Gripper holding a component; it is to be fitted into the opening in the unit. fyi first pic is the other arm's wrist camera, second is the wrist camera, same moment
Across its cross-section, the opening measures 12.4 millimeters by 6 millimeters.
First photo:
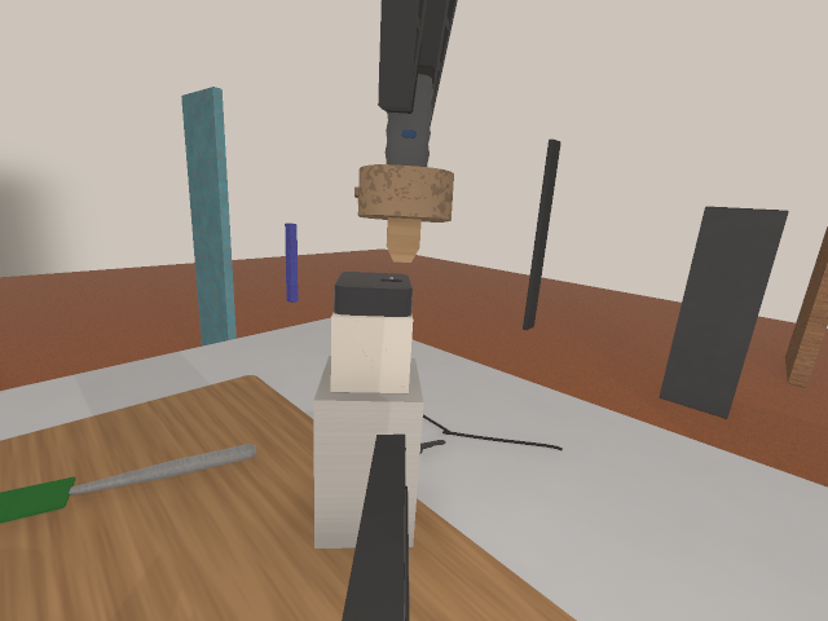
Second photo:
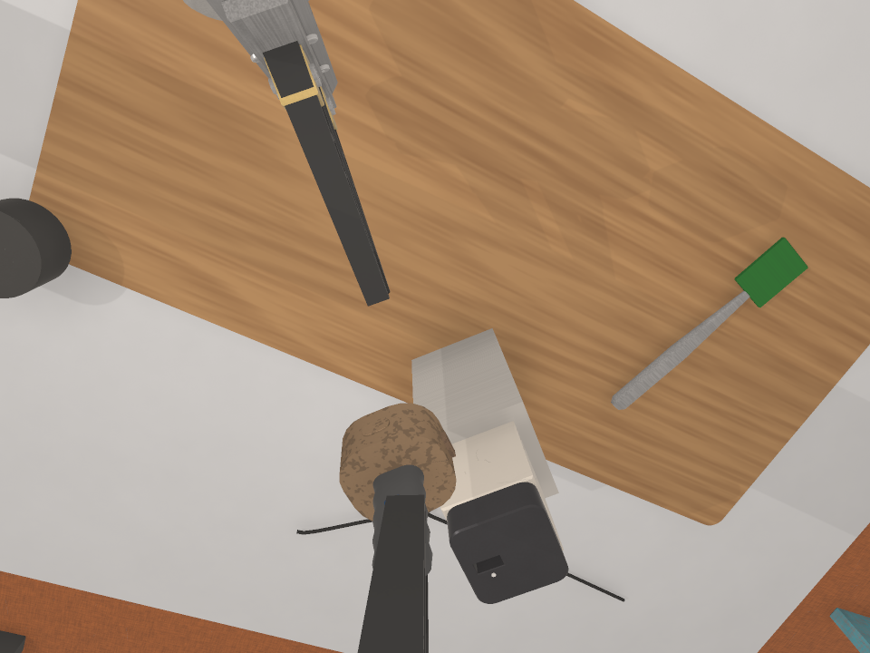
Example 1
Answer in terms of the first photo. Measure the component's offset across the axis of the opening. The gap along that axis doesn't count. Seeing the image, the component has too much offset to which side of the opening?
The right
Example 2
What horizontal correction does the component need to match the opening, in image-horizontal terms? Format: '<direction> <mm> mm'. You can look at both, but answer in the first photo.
left 4 mm
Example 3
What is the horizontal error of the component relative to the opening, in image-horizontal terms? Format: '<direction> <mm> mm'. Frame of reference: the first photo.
right 4 mm
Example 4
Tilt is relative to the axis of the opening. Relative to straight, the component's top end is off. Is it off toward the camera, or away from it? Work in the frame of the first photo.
away
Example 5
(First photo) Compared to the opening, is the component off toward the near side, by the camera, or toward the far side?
Toward the near side, 100 mm.
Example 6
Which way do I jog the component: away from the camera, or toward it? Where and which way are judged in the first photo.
away
